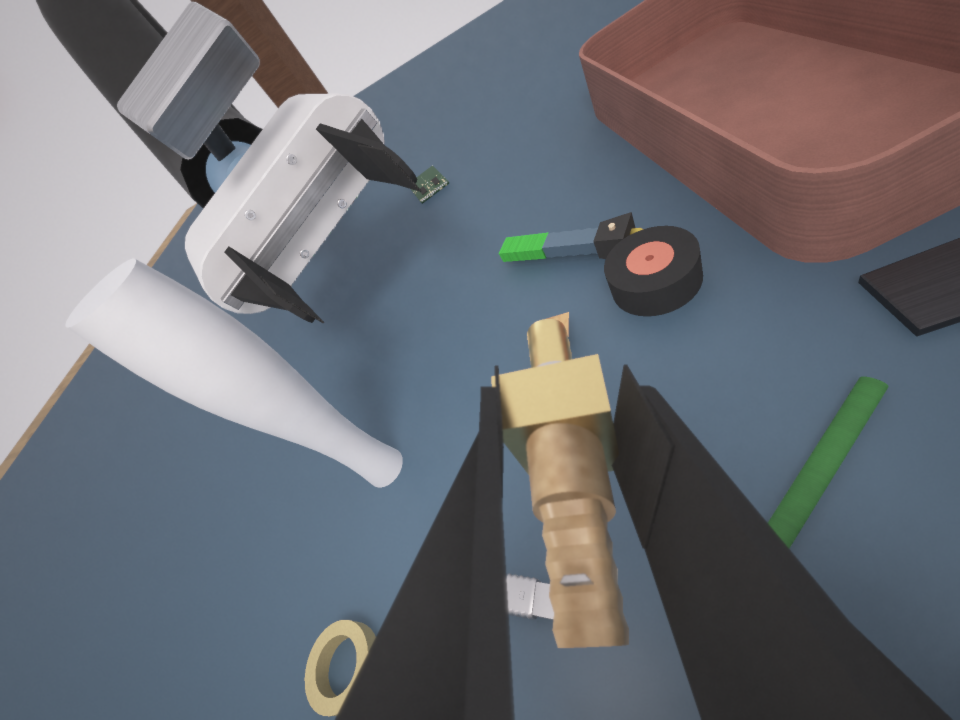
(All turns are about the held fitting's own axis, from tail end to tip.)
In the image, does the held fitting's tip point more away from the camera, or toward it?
Away
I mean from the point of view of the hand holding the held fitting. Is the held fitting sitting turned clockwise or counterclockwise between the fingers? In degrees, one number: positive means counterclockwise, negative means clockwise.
+18
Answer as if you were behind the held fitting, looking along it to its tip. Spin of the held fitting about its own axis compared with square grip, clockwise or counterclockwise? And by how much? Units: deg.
Counterclockwise, 18°
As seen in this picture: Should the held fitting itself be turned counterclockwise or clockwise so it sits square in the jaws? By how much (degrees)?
Clockwise, 18°
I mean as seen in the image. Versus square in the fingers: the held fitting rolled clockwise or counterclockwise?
Counterclockwise
